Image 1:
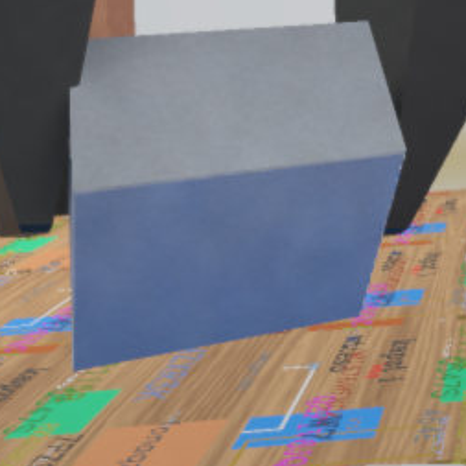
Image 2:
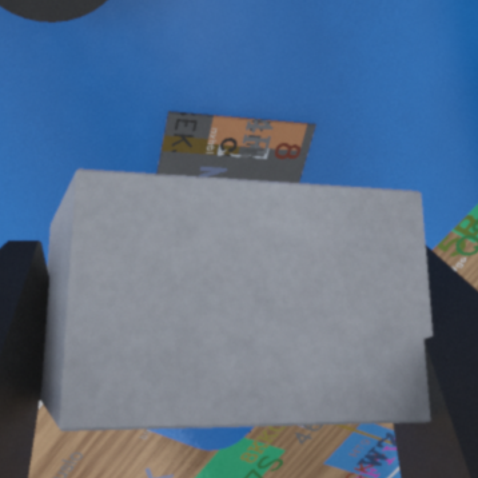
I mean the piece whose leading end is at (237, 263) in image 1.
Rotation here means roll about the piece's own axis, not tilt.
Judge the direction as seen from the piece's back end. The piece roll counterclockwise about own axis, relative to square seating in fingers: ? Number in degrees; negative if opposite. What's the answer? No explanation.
-16
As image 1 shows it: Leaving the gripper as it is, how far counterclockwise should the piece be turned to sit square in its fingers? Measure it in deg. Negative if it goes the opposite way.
-16
